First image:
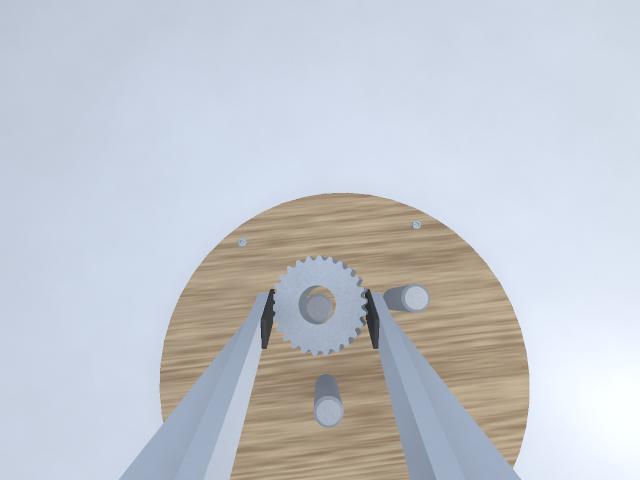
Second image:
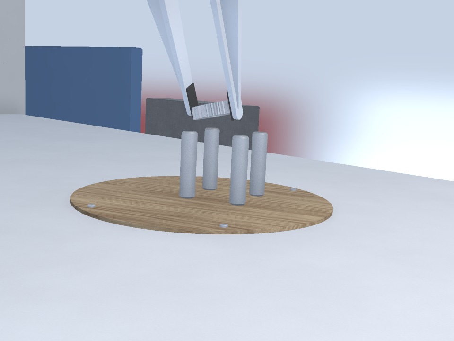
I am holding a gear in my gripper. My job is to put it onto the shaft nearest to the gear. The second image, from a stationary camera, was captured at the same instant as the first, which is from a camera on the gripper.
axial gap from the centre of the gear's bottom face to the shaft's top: 8 mm
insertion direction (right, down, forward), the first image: [0.00, 0.16, 0.99]
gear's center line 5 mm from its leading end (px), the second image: (214, 108)
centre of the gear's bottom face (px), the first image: (323, 304)
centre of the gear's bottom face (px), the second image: (215, 116)
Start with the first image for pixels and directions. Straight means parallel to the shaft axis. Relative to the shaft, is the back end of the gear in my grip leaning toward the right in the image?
No
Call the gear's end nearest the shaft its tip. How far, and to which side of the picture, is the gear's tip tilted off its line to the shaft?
14° to the right
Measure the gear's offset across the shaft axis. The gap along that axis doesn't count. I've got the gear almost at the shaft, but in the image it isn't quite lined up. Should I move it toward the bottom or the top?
bottom
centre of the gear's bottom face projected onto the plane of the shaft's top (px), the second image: (215, 128)
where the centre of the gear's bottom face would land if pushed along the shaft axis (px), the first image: (323, 304)
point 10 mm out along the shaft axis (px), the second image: (212, 113)
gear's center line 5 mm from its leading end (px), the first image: (319, 304)
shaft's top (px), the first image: (318, 308)
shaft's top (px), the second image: (212, 128)
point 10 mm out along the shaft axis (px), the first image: (318, 308)
